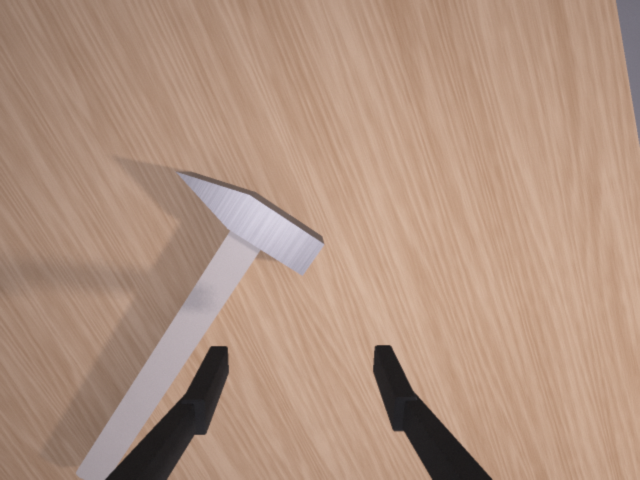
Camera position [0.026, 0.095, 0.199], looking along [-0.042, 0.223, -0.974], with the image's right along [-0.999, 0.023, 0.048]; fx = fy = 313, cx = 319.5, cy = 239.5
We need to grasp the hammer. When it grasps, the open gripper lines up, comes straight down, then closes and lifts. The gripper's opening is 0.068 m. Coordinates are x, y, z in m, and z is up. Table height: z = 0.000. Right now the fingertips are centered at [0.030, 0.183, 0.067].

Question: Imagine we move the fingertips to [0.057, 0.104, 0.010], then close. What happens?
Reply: A finger hits the hammer on the way in.
